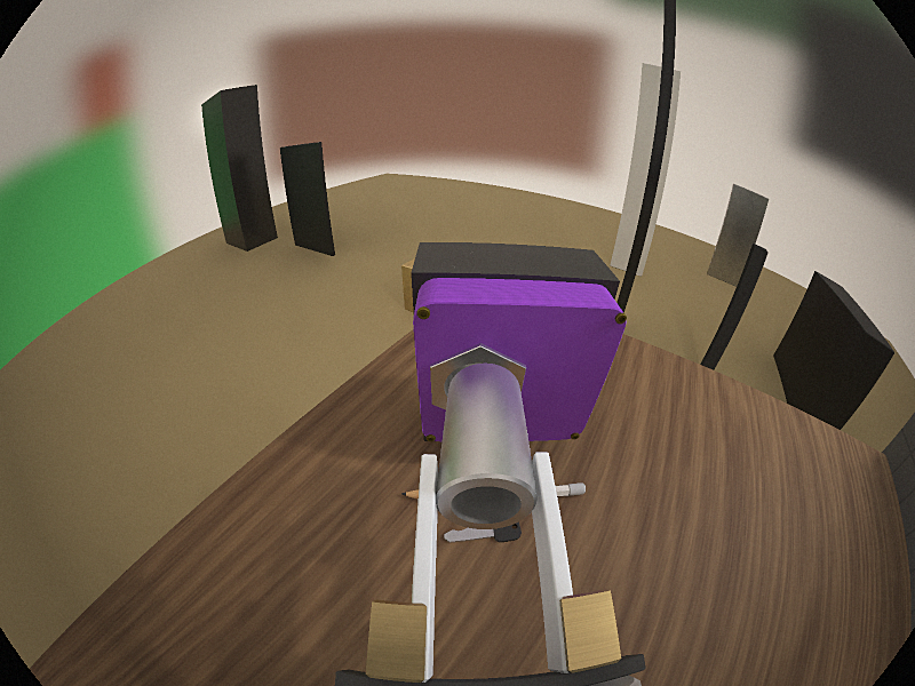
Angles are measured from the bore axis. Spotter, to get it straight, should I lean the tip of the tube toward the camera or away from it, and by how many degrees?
Toward the camera, 9°
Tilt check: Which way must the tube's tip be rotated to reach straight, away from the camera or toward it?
The tip must be rotated 9° toward the camera.
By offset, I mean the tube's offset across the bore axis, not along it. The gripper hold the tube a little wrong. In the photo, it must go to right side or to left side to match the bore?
Left side
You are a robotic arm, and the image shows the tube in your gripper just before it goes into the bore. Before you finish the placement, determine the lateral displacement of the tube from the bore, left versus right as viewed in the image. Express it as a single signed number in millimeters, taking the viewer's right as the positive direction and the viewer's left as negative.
+3.5 mm
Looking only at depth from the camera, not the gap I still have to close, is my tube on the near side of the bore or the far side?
It's on the near side.
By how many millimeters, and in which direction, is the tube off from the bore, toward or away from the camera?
9.7 mm toward the camera
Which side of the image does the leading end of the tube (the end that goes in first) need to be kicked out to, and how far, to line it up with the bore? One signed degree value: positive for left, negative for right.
2°
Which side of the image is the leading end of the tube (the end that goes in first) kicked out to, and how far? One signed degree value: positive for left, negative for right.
-2°
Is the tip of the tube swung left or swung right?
It's swung right.
